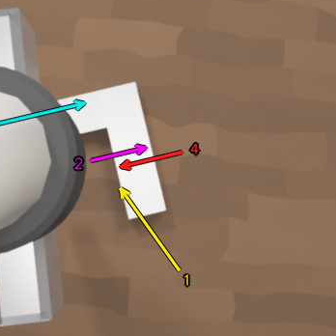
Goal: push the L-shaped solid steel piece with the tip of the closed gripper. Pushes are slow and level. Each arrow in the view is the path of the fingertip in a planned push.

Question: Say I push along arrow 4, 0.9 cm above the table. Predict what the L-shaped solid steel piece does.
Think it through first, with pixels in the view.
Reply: The push goes from (181, 152) to (121, 166).
In the view, it goes mostly left.
The center of mass is at (117, 141).
The push's line passes below the center of mass.
Pushing left, below the center of mass, turns it clockwise.
Answer: It slides, and turns clockwise by about 25° (seen from above).
